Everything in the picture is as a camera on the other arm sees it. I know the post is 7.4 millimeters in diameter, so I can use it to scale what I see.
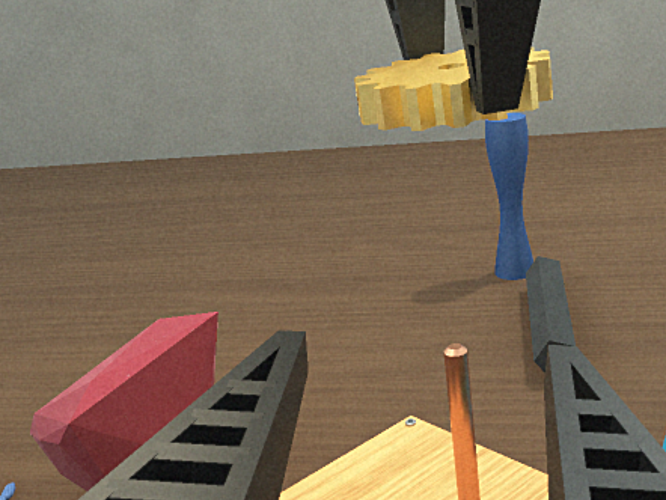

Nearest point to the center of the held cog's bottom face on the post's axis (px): [432, 105]
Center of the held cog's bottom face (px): [455, 105]
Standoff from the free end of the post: 74 mm
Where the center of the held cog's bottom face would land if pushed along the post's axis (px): [475, 348]
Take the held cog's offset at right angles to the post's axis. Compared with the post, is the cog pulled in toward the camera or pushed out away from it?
Pulled in
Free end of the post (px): [455, 346]
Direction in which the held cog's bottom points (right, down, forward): [0.14, 0.91, 0.39]
